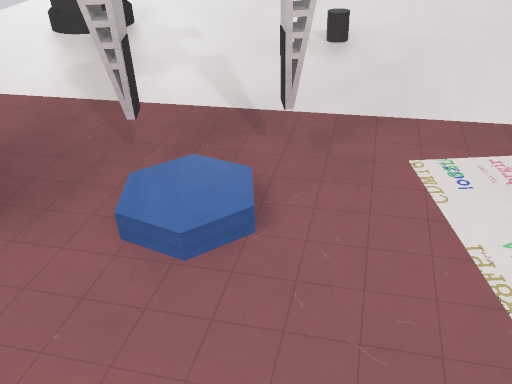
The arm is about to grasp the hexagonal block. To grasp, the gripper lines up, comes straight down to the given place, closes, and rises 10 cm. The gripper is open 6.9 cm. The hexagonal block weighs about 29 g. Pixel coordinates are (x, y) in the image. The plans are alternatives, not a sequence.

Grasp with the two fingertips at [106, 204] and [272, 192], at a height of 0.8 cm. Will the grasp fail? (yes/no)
no

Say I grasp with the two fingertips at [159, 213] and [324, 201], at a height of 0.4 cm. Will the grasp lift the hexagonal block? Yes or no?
No

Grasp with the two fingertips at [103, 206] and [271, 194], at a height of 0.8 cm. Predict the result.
It's held firmly, and lifts cleanly.
